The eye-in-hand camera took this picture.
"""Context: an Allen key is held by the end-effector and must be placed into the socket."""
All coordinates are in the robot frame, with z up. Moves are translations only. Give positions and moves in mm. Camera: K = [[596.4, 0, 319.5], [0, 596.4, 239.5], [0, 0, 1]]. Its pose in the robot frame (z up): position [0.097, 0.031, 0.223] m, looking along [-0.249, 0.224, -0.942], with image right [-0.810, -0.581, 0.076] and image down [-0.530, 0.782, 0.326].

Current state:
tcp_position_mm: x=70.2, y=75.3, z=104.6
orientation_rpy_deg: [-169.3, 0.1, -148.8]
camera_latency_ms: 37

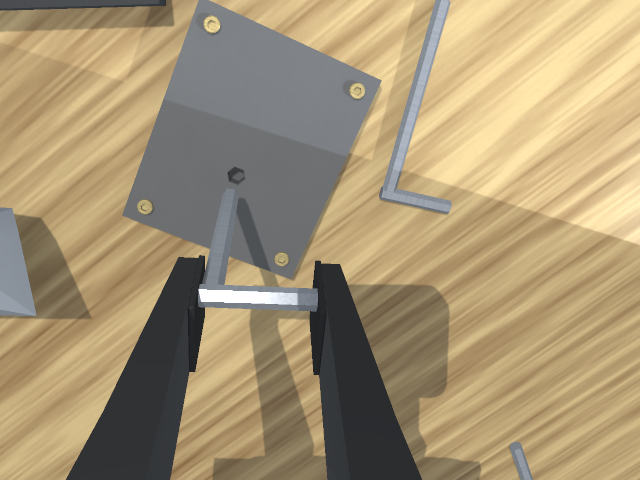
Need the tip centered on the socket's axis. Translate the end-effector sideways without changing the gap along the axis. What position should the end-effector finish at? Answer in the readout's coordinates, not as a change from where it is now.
x=71.1, y=72.3, z=104.6
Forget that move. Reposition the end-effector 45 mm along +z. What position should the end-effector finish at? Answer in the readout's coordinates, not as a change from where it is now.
x=70.2, y=75.3, z=149.6
